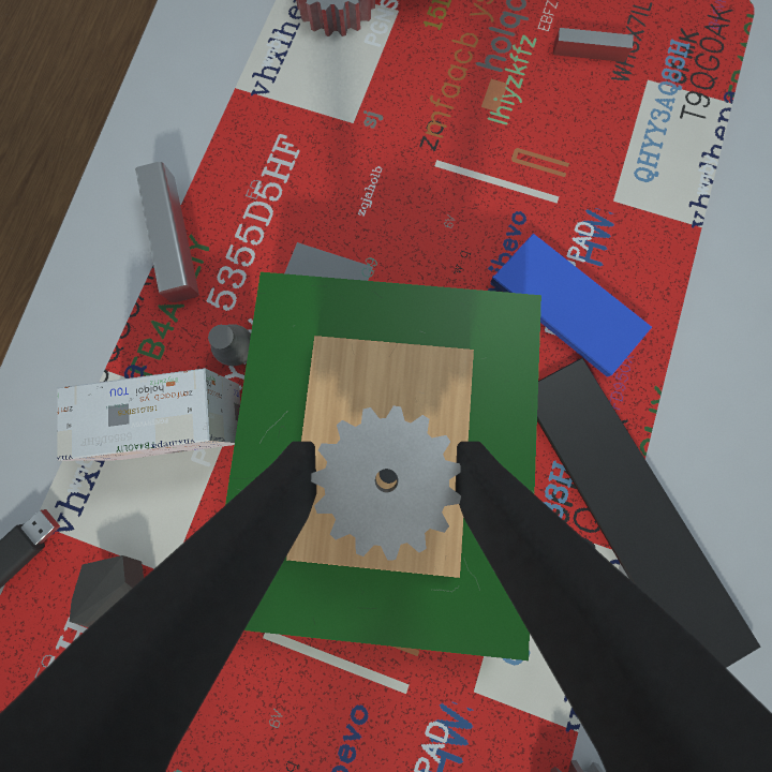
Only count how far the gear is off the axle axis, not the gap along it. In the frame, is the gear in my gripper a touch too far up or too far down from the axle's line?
down

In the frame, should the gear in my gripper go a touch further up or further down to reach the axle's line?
up

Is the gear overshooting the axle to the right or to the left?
left

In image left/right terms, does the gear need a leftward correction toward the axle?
No

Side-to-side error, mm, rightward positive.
-0.8 mm
